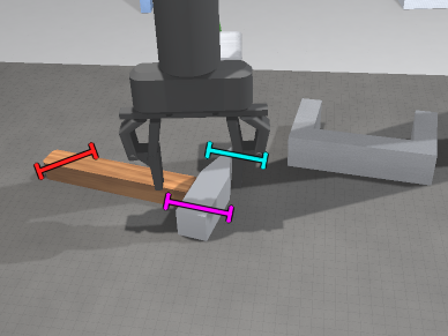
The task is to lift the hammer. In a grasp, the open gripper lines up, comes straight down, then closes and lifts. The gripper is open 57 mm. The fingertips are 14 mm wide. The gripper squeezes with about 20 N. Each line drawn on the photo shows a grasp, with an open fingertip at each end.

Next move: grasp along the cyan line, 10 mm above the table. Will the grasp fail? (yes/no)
yes
